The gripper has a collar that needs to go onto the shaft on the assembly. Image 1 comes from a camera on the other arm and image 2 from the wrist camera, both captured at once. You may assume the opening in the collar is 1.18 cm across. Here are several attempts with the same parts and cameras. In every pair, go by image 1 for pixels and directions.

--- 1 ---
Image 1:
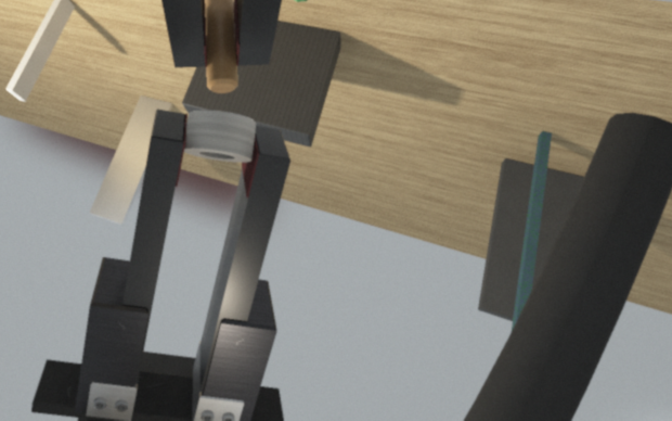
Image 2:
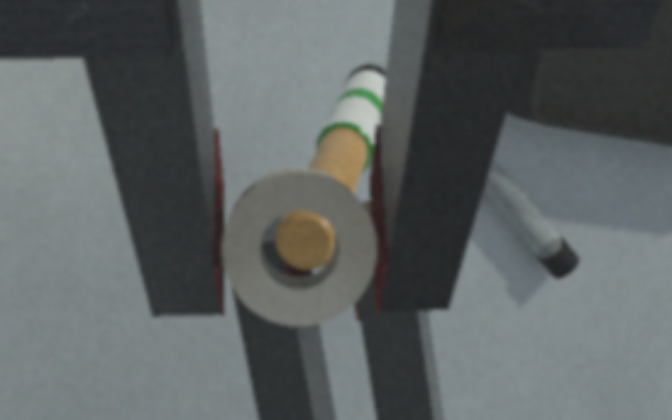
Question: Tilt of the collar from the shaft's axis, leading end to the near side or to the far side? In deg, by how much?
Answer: Near side, 9 degrees
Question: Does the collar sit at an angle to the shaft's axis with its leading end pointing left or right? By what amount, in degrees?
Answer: Right, 10 degrees
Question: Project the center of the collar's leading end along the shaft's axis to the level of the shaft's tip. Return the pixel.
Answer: [221, 92]
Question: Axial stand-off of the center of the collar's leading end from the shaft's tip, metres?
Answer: 0.0096 m

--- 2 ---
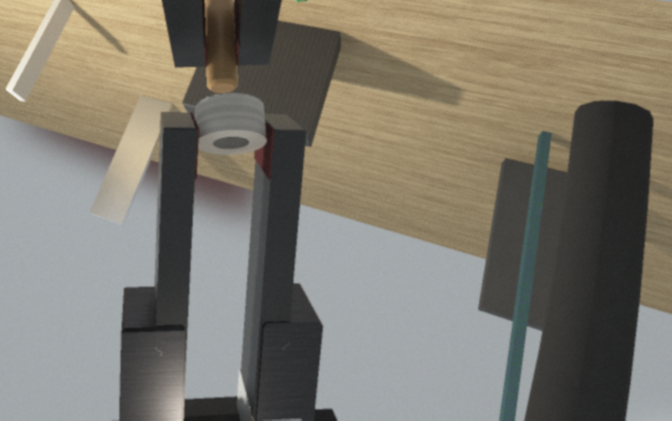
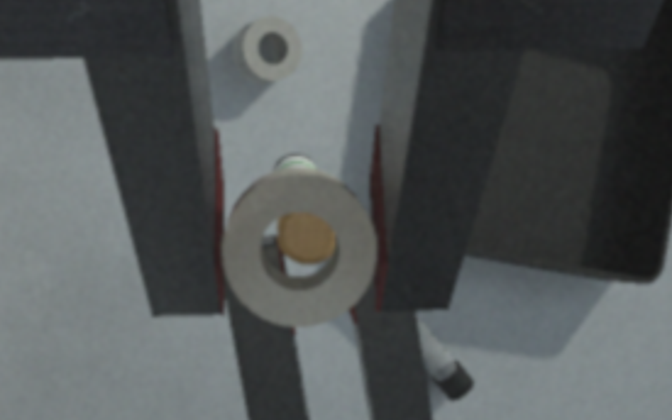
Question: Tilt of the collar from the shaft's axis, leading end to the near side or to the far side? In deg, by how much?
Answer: Far side, 2 degrees
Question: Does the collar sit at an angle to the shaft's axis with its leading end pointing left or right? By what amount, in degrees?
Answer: 0 degrees
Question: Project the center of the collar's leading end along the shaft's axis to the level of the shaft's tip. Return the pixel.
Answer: [228, 88]
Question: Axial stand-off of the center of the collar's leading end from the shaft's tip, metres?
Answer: 0.0068 m

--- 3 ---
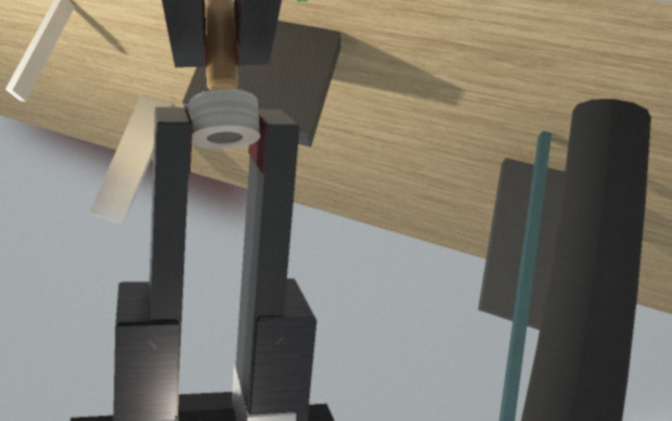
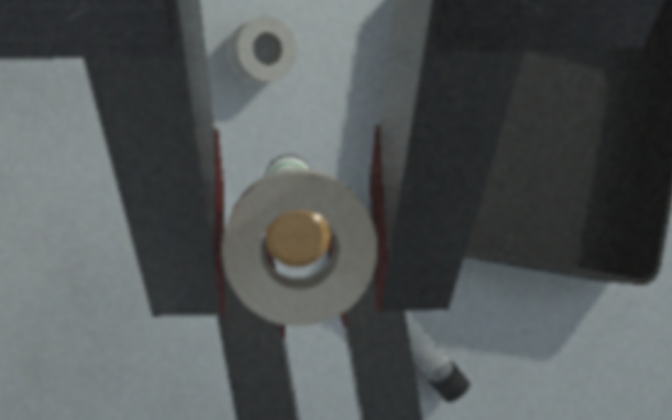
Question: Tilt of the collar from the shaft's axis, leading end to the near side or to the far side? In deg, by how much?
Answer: 0 degrees
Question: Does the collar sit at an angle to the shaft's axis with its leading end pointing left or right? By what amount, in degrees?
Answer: 0 degrees
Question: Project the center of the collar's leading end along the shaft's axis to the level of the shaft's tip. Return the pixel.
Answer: [222, 88]
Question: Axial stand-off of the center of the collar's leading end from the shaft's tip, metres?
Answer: 0.0050 m
